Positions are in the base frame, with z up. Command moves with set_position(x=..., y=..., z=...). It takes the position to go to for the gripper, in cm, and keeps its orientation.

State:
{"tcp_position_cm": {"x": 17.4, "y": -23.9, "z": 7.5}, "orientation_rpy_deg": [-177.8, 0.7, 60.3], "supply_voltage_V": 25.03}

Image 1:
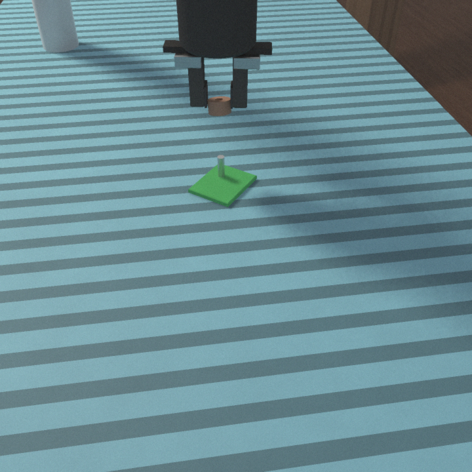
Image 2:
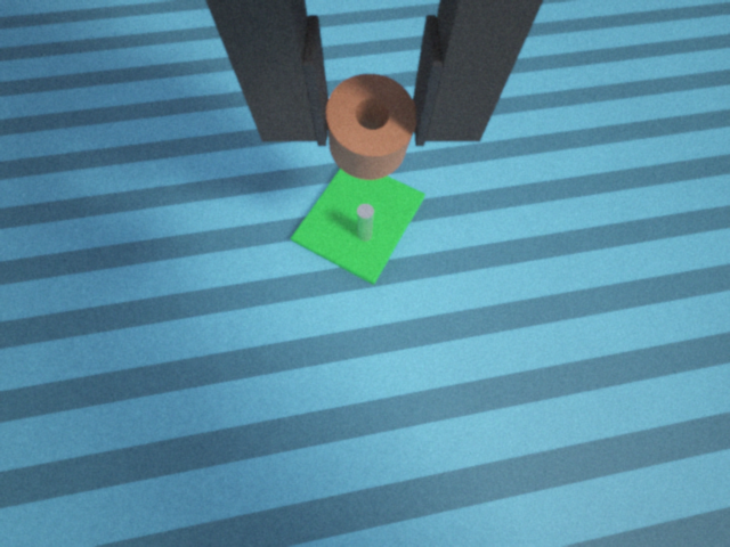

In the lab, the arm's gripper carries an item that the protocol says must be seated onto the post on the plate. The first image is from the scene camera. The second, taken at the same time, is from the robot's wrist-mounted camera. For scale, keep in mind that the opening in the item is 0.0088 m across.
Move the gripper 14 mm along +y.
set_position(x=17.4, y=-22.5, z=7.5)
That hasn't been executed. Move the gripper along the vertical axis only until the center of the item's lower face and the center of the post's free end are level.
set_position(x=17.4, y=-23.9, z=2.7)
